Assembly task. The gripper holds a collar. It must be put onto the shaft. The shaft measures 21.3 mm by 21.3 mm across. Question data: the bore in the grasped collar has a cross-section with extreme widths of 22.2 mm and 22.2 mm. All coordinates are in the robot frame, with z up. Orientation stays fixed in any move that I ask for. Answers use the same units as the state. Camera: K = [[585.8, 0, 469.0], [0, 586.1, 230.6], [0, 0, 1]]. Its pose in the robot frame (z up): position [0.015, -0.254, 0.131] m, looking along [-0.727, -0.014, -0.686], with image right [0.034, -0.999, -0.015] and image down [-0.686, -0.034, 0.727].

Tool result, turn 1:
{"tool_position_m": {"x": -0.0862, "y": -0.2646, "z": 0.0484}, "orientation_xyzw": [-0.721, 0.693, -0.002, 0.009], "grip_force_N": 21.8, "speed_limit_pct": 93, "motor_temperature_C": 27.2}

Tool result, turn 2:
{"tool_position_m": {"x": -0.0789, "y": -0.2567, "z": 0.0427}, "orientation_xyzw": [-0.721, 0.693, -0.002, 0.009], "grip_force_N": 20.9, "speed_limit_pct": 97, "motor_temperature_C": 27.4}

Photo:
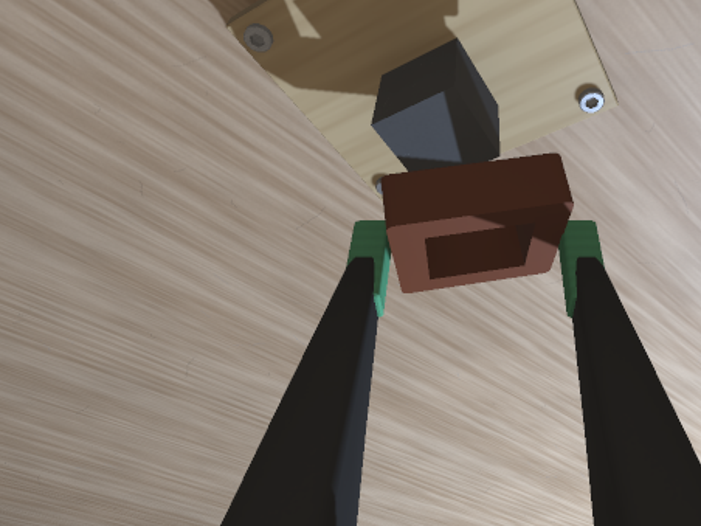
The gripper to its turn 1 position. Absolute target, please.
{"x": -0.0862, "y": -0.2646, "z": 0.0484}

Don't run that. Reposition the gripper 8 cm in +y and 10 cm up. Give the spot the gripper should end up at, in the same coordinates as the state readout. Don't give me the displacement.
{"x": -0.0789, "y": -0.1767, "z": 0.1427}

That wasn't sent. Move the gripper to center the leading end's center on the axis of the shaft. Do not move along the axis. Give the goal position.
{"x": -0.0708, "y": -0.2487, "z": 0.0427}
